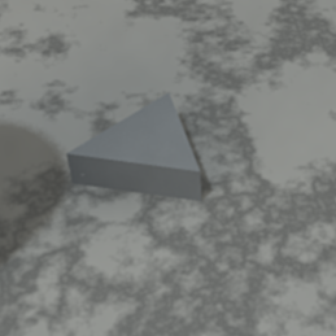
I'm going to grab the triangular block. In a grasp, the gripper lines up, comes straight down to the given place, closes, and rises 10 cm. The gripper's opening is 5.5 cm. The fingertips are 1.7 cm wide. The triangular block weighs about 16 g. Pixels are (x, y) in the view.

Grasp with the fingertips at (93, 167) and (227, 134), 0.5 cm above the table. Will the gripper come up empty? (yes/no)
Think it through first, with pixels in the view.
Way in: a finger hits the triangular block at (73, 150).
Answer: yes
